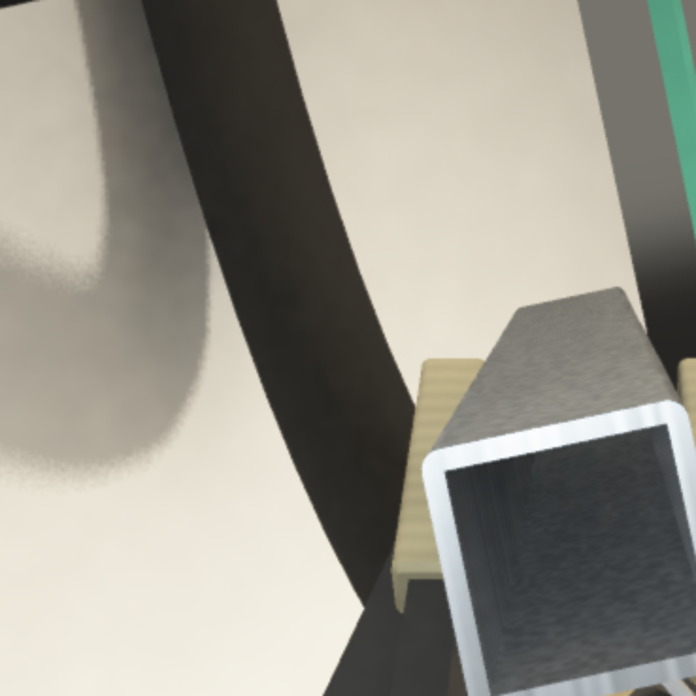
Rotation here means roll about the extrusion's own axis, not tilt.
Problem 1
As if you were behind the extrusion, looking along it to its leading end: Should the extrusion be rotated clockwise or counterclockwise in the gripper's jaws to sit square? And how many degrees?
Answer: 12.0° clockwise
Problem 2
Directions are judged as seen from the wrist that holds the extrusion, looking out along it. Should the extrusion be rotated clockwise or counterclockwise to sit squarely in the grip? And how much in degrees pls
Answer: 12.0° clockwise
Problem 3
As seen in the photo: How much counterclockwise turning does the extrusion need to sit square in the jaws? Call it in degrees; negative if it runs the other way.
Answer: -12.0
